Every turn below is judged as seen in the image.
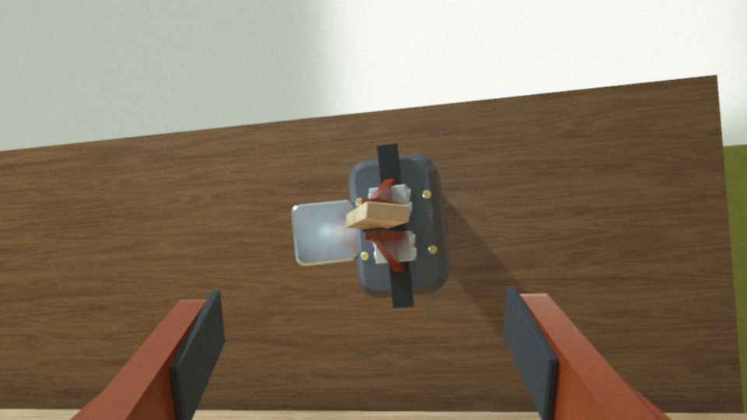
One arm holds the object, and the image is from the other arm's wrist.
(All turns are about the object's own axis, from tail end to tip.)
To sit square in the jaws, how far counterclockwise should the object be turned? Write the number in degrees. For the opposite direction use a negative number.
10

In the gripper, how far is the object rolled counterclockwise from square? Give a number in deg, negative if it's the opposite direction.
-10
